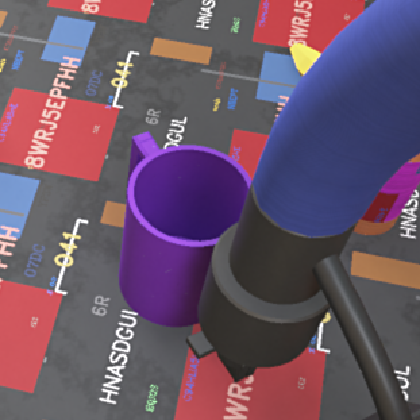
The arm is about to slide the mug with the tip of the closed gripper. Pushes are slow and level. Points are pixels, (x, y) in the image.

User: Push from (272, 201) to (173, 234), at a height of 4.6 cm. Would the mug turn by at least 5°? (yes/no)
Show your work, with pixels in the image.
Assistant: In the image, it goes mostly left.
The center of mass is at (175, 238).
The push's line passes through the center of mass.
Pushing left, through the center of mass, slides it with almost no turn.
Answer: no
